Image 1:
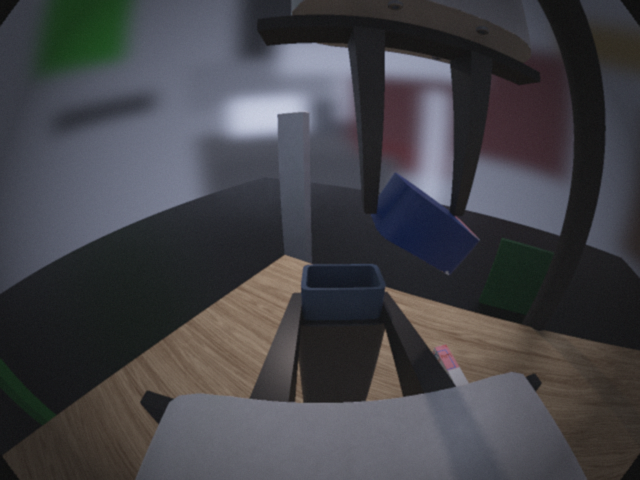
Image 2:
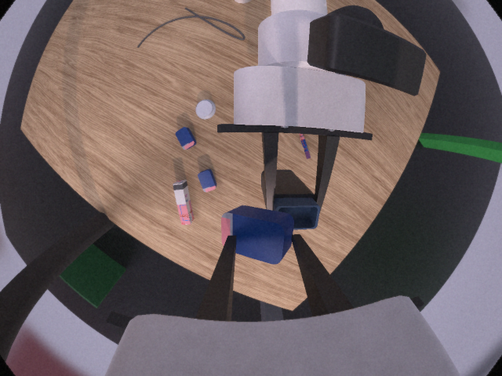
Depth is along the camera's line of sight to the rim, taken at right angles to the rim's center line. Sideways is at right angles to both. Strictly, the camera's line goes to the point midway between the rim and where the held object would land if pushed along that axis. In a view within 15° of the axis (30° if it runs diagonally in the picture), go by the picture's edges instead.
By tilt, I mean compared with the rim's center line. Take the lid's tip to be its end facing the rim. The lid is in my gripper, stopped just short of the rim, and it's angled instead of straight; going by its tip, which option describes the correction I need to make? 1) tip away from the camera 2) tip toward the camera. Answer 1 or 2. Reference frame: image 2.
2

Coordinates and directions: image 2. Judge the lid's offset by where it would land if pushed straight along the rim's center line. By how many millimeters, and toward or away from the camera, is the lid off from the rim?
13.1 mm toward the camera.

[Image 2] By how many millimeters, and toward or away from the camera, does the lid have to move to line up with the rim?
13.1 mm away from the camera.

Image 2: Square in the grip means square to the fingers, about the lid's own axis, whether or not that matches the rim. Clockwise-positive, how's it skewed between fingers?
+2°

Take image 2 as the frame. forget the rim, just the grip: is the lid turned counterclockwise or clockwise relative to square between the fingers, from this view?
clockwise

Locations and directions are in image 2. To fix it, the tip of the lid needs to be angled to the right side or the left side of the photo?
It needs to be angled to the left side.

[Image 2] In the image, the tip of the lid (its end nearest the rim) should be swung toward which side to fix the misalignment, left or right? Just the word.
left

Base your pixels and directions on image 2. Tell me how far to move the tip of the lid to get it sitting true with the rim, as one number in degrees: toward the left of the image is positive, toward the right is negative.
24°

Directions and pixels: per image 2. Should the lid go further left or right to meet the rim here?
right

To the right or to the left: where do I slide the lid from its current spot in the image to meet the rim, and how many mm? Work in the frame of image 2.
To the right, 27.3 mm

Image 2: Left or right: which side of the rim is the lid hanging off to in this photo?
left
